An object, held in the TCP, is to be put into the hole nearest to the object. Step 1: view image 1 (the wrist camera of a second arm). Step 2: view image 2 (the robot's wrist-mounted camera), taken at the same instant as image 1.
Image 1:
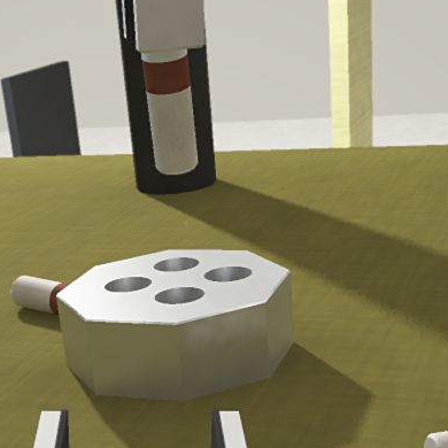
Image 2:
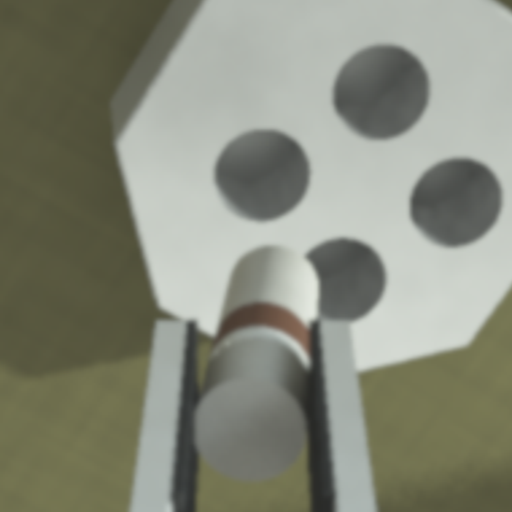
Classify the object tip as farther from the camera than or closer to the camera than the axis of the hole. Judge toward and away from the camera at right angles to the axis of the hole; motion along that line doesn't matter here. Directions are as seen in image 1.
closer
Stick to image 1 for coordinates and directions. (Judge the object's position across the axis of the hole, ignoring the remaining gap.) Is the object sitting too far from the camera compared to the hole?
No
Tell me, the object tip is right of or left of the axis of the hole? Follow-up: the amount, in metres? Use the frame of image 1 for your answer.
0.003 m right
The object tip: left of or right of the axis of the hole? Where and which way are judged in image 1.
right
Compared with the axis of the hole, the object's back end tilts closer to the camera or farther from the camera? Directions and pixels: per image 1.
closer
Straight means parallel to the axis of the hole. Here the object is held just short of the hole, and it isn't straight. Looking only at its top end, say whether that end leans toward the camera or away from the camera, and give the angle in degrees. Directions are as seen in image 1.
Toward the camera, 11°
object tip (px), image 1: [177, 166]
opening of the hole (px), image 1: [179, 295]
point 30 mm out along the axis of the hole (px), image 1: [171, 209]
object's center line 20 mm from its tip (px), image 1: [170, 105]
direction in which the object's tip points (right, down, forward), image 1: [0.13, 0.81, 0.58]
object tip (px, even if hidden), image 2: [273, 285]
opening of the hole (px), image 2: [262, 175]
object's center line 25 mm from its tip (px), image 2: [263, 346]
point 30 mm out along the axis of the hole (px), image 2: [284, 234]
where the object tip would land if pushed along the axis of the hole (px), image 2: [242, 191]
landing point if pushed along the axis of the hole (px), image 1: [189, 297]
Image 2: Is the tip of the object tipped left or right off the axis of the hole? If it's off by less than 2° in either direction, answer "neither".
right
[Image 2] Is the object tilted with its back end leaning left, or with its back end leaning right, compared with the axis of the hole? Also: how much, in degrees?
9° left
